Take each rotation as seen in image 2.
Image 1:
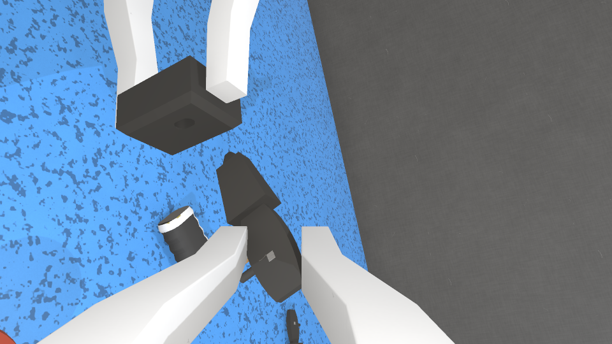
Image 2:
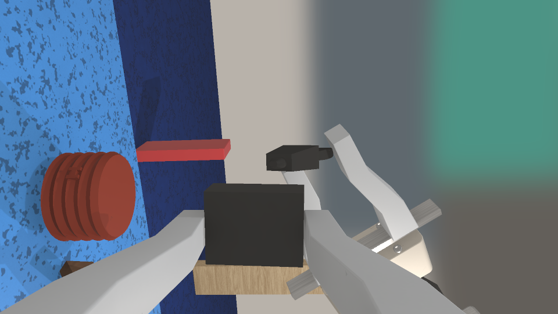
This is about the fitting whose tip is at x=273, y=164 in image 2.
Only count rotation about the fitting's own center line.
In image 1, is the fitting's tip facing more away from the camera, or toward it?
Away
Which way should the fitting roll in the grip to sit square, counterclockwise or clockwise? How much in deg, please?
32.1° counterclockwise
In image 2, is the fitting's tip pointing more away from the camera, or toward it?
Toward
